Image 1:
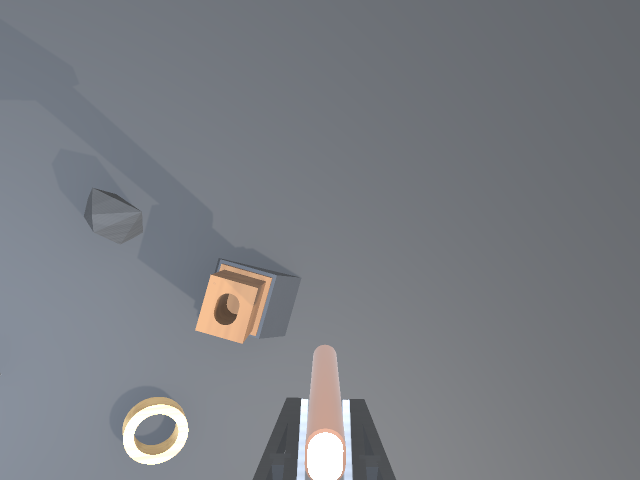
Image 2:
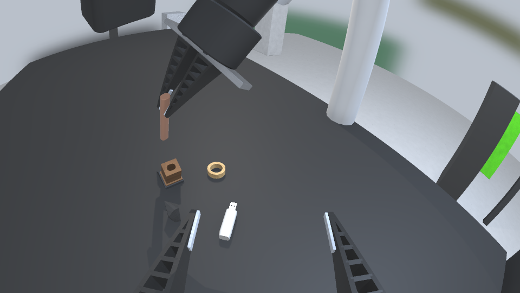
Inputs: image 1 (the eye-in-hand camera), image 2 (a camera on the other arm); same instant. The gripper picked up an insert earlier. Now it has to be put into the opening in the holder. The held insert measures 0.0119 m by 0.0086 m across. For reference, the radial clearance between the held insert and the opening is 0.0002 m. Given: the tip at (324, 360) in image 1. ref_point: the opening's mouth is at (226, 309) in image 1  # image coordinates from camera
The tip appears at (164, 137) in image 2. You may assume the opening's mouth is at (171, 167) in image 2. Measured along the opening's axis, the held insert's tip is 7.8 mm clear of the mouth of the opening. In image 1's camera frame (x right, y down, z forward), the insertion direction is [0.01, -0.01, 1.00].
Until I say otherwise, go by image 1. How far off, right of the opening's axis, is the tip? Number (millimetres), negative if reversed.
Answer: +37.4
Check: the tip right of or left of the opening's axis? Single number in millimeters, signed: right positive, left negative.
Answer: +37.4
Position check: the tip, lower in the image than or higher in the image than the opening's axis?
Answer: lower
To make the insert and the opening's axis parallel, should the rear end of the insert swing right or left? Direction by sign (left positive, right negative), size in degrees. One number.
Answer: 0
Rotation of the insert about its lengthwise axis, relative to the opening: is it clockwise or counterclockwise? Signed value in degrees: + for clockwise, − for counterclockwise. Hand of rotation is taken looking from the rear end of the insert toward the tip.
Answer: -15
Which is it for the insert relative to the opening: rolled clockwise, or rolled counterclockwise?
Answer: counterclockwise
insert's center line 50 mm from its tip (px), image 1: (325, 407)
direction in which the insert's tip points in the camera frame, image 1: [0.01, -0.01, 1.00]
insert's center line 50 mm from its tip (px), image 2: (164, 114)
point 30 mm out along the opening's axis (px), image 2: (171, 156)
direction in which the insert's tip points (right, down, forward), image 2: [-0.36, 0.50, 0.79]
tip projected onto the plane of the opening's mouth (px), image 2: (164, 140)
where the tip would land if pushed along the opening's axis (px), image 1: (324, 355)
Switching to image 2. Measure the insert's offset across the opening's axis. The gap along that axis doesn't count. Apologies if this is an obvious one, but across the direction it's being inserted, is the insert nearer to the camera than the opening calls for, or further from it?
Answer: further
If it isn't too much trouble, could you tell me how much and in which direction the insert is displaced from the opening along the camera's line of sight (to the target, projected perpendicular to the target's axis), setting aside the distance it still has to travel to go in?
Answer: 40.2 mm away from the camera
